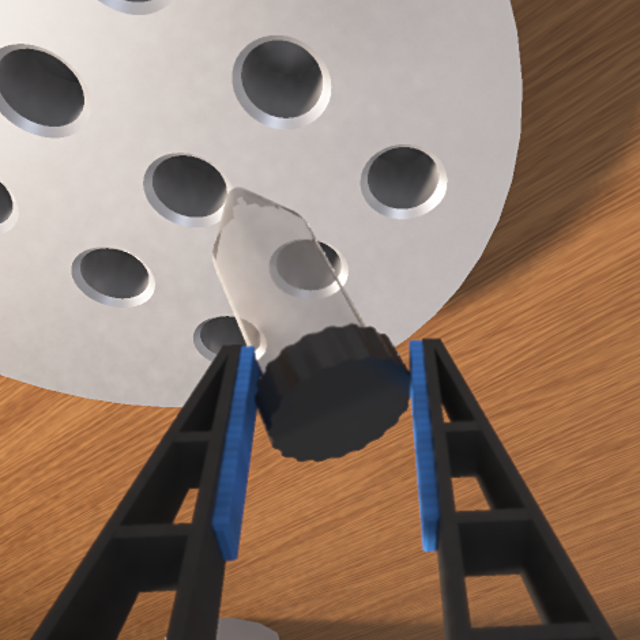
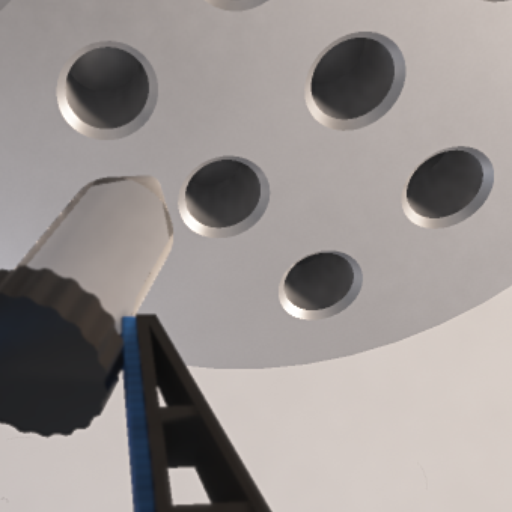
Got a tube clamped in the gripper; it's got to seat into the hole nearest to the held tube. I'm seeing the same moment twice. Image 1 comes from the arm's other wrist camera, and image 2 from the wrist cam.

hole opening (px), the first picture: (282, 84)
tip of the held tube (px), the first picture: (238, 197)
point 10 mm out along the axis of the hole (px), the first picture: (279, 105)
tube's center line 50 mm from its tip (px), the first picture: (324, 374)
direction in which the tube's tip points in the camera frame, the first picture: [-0.41, -0.70, 0.58]
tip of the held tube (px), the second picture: (148, 187)
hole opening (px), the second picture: (107, 92)
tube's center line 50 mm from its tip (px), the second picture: (47, 334)
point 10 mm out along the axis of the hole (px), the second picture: (109, 109)
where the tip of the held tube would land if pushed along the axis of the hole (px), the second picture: (132, 91)
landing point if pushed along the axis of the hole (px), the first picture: (257, 85)

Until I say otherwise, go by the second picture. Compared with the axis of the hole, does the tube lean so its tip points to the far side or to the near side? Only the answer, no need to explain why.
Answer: far side

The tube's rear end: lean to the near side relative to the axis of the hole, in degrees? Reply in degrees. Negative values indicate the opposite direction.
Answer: 5.4

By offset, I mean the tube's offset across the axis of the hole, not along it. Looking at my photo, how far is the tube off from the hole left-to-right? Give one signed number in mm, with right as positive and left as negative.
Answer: +5.8 mm

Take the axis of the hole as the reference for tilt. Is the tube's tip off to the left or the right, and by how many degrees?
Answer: The right, 20.8°
